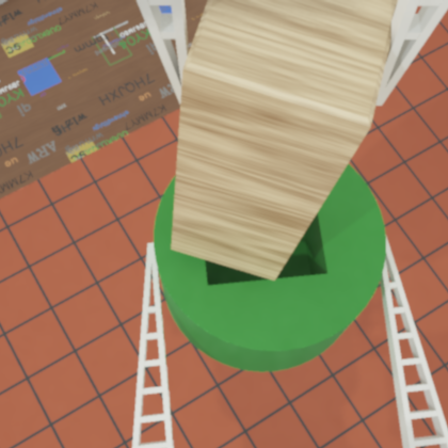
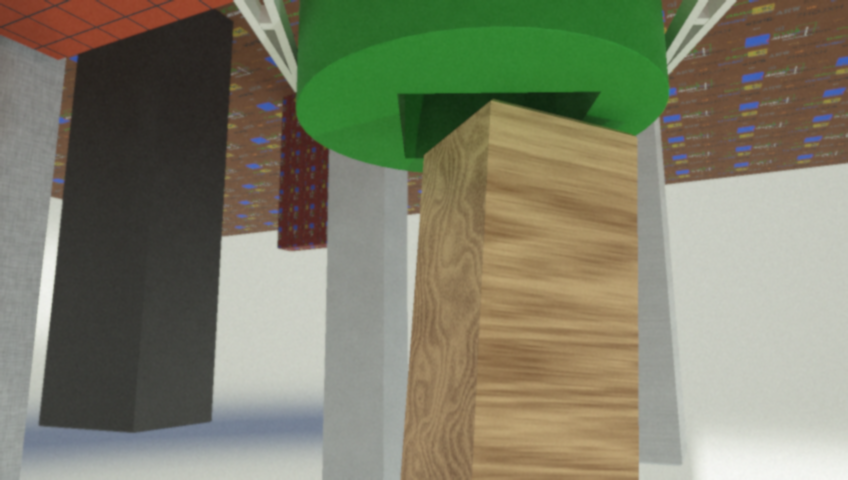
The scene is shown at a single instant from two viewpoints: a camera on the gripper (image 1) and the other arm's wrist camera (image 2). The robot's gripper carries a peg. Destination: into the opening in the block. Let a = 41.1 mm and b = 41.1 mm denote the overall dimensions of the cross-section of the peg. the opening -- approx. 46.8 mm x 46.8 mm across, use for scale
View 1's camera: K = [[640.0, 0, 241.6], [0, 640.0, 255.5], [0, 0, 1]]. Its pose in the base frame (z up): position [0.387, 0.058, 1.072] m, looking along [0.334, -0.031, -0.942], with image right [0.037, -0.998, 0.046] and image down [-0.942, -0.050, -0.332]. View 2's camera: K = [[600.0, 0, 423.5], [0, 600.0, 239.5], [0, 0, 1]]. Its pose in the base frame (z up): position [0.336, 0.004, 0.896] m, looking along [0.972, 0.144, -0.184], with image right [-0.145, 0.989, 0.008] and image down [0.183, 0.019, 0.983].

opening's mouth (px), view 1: x=260, y=223
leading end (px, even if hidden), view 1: x=237, y=218
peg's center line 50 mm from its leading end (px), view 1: x=255, y=160
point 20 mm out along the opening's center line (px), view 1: x=264, y=202
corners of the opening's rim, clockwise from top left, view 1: x=196, y=175, x=309, y=165, x=327, y=273, x=207, y=285
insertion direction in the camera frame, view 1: [-0.05, 0.33, 0.94]
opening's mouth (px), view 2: x=489, y=129
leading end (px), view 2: x=523, y=142
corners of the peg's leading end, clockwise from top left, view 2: x=429, y=150, x=493, y=99, x=630, y=133, x=545, y=174
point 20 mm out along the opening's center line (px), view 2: x=491, y=202
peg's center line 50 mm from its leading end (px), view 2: x=516, y=329
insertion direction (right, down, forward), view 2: [-0.01, -0.98, 0.19]
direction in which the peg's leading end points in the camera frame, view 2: [0.07, -0.98, 0.21]
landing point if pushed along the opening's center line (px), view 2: x=522, y=132
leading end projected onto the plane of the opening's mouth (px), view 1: x=236, y=221
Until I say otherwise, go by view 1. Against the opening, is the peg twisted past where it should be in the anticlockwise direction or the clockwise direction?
clockwise
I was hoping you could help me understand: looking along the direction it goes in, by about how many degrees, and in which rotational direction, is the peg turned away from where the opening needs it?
22.0° clockwise
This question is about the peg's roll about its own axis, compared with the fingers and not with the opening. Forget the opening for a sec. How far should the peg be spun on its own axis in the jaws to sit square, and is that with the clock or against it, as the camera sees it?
16.0 degrees against the clock
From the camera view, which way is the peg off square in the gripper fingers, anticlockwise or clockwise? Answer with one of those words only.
clockwise
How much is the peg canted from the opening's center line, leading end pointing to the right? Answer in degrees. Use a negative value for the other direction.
-4.7
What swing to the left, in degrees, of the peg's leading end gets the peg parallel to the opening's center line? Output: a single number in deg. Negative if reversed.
-4.7
